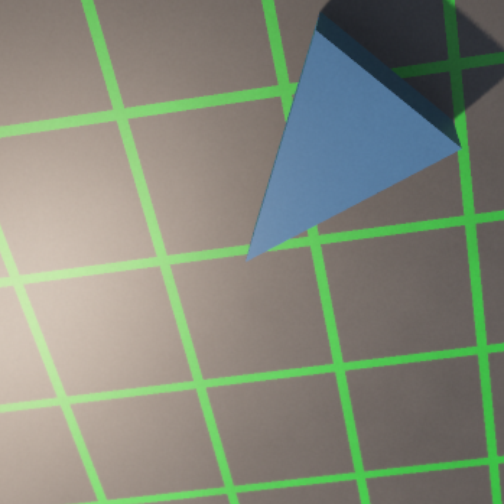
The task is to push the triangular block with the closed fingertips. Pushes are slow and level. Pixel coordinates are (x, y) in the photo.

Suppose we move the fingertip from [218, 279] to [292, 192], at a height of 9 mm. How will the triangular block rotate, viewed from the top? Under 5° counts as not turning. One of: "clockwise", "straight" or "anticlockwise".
straight
